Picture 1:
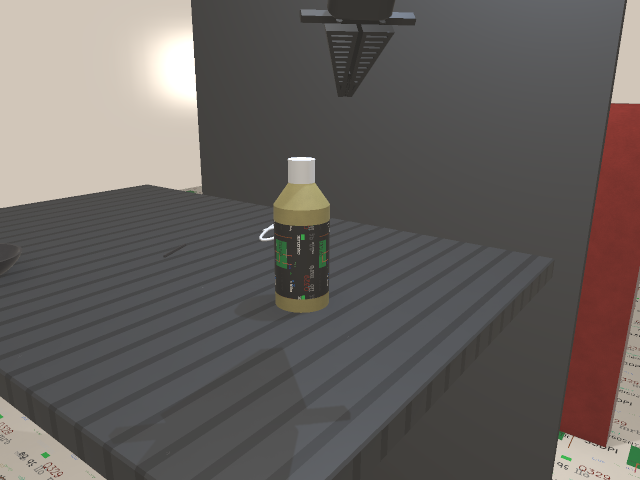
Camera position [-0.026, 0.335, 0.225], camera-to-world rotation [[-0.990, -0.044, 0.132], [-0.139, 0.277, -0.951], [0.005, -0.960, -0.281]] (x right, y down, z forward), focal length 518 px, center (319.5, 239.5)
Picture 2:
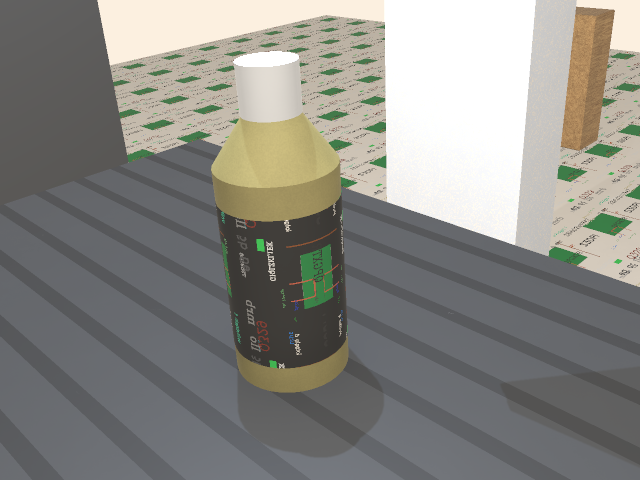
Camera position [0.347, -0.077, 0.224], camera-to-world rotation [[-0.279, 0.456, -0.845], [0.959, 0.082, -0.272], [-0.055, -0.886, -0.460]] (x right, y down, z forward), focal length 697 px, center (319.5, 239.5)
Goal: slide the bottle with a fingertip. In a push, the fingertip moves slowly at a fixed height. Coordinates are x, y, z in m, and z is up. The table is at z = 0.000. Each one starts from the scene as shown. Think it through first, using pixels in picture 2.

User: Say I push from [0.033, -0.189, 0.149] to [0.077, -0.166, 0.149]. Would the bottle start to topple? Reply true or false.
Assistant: Center of mass: [283, 248]
Path: [286, 57] to [305, 83]
The push is 0.149 m up, and the edge of the base is 0.029 m past the center of mass.
Tipping takes table friction over about 0.2, and most tables have more.
Answer: true

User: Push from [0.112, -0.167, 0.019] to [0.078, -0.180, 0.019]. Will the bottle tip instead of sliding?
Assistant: Center of mass: [283, 248]
Path: [298, 387] to [293, 341]
The push is 0.019 m up, and the edge of the base is 0.029 m past the center of mass.
Tipping takes table friction over about 1.5, and most tables have less.
Answer: No.
